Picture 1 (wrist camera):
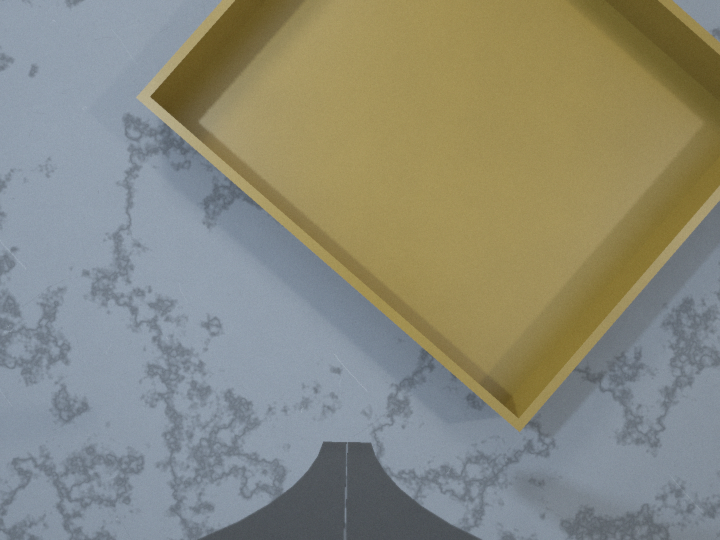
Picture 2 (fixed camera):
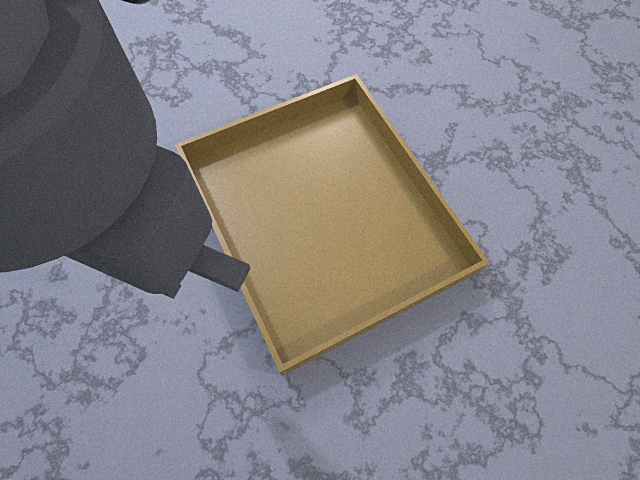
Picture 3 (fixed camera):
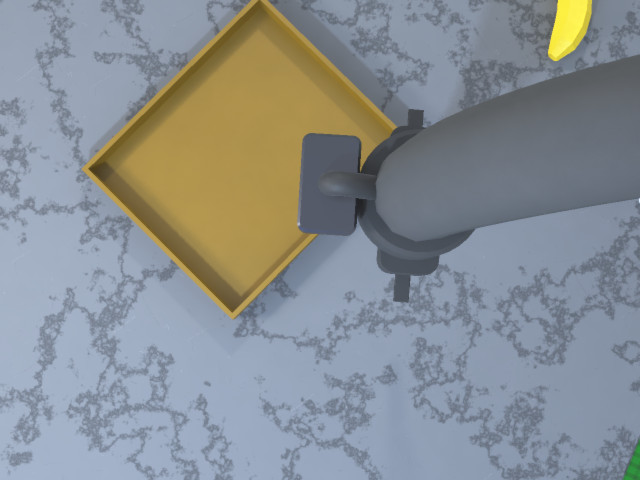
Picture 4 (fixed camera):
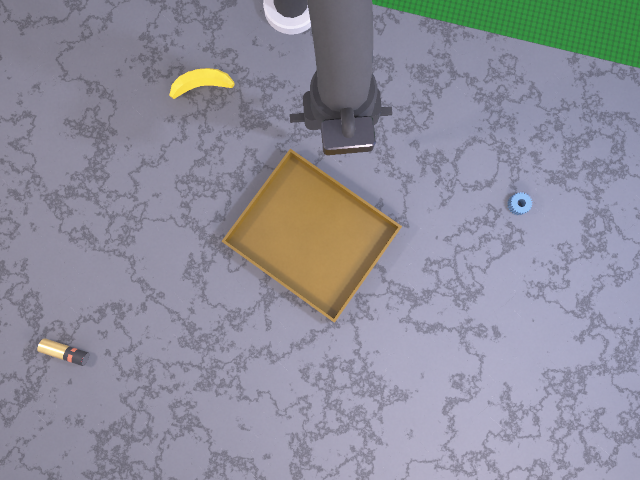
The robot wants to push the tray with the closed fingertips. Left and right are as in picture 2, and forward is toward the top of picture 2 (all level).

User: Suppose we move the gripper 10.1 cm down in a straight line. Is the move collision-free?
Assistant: No
